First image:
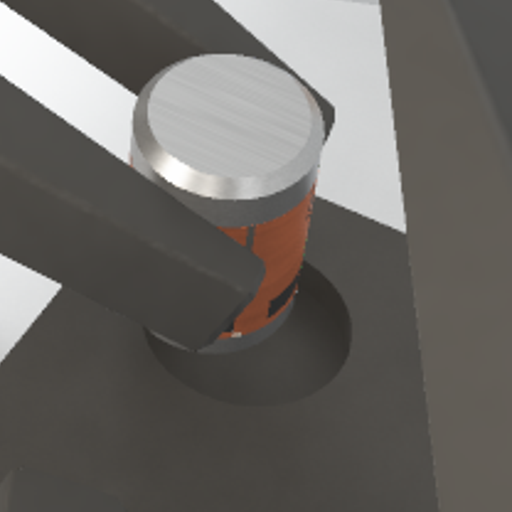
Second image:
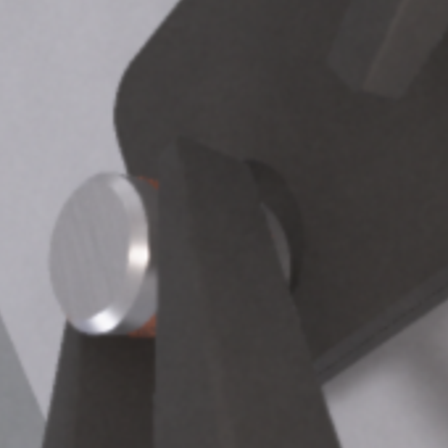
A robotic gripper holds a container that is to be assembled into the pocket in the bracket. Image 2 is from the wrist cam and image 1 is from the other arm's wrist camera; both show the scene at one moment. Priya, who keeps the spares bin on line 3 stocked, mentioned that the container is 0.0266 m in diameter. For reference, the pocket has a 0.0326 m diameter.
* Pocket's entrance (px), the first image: (247, 319)
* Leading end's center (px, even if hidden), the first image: (208, 285)
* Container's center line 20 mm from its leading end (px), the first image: (219, 201)
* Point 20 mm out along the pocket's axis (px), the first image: (264, 225)
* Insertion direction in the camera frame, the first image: [-0.12, 0.84, 0.53]
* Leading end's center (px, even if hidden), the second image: (244, 267)
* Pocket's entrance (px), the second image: (247, 240)
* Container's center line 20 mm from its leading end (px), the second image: (169, 258)
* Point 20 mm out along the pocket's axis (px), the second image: (168, 238)
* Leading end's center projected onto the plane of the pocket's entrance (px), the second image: (261, 267)
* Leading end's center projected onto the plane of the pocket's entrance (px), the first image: (205, 306)

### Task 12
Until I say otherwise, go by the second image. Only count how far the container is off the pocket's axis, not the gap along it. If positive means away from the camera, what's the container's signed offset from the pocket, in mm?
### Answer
-4.2 mm

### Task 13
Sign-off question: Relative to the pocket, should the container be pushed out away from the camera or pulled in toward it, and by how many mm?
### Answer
Out away from the camera, 4.2 mm

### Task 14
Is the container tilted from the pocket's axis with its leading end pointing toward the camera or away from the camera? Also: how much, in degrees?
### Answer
6 degrees away

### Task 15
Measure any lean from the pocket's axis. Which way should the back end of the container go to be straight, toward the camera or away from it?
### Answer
Away from the camera, by 6°.

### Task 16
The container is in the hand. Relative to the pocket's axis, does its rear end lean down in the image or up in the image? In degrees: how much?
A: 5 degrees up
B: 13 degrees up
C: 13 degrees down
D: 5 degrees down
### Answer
A

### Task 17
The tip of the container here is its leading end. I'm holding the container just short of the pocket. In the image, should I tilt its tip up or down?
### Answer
Up

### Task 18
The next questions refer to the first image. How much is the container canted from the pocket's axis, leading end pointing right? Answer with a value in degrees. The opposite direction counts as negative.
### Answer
1
